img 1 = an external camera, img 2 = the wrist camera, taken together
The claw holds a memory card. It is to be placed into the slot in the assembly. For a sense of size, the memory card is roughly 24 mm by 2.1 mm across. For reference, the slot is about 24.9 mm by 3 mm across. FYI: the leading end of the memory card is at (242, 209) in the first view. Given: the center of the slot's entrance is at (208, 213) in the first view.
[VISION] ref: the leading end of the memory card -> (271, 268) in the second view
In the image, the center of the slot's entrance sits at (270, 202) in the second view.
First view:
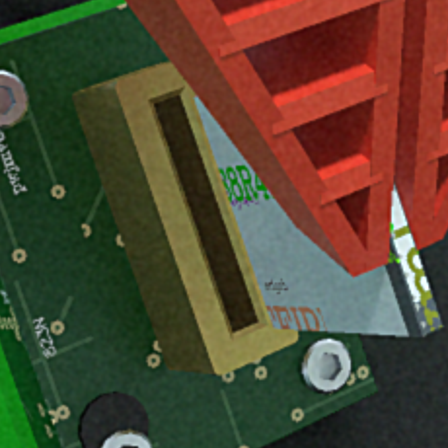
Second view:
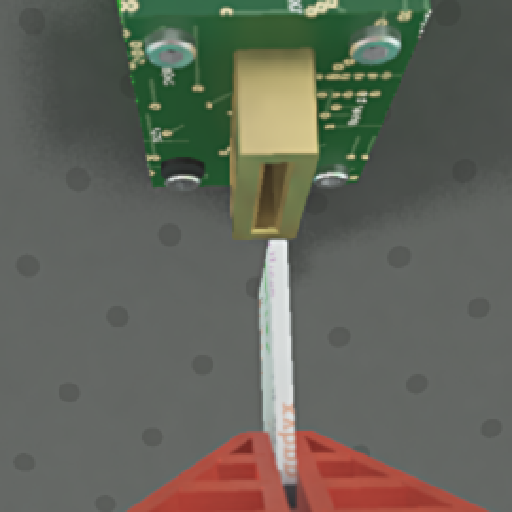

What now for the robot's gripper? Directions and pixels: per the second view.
It's lined up and straight, so slide it straight in.
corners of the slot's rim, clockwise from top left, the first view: (155, 103), (182, 94), (261, 322), (235, 333)
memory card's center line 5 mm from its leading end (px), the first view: (262, 208)
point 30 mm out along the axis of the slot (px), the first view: (334, 204)
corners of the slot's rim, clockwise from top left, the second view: (264, 165), (289, 164), (275, 231), (255, 232)
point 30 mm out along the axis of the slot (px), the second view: (278, 419)
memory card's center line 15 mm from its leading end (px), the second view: (275, 377)
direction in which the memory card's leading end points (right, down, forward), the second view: [-0.02, -0.98, 0.21]
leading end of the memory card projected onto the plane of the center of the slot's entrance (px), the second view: (268, 201)
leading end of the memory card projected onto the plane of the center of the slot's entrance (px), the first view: (206, 212)
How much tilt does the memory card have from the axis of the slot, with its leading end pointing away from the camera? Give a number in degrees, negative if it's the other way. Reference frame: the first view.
0
